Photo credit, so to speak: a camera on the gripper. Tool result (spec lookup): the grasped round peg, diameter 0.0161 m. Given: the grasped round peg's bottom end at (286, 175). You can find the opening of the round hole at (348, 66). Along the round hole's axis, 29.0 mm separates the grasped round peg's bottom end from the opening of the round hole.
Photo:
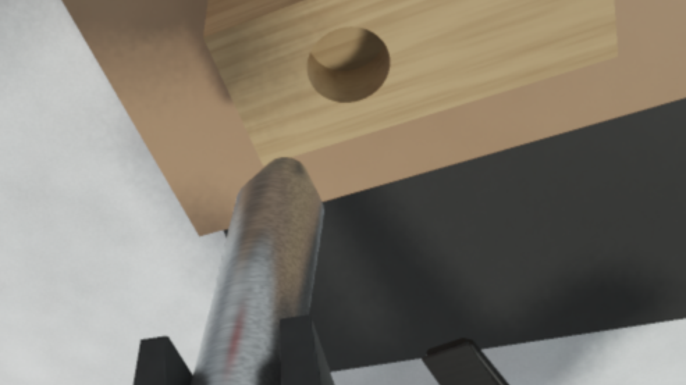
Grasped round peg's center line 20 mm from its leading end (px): (271, 249)
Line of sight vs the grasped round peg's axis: 39°
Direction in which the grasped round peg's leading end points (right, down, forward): [0.16, -0.79, 0.59]
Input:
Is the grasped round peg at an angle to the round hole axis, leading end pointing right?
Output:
Yes
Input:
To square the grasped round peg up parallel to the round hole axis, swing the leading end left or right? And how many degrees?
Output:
7° left
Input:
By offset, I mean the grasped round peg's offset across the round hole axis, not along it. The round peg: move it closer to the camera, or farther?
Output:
Closer
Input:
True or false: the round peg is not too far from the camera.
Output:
False
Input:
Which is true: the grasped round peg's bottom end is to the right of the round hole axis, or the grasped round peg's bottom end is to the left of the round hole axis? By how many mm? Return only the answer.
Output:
12.4 mm left
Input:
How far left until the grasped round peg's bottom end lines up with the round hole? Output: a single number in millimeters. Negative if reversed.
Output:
-12.4
